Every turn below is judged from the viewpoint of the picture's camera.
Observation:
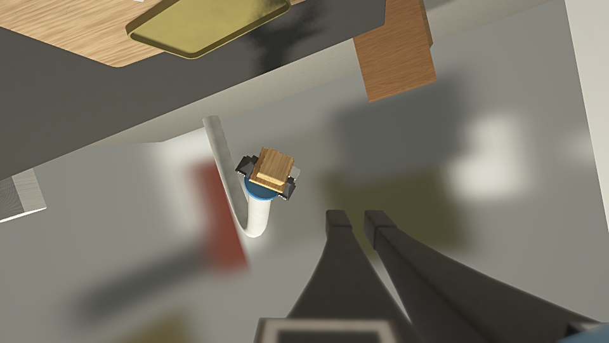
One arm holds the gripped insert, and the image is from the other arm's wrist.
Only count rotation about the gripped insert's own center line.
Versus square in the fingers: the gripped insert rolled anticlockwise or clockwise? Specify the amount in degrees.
9° anticlockwise
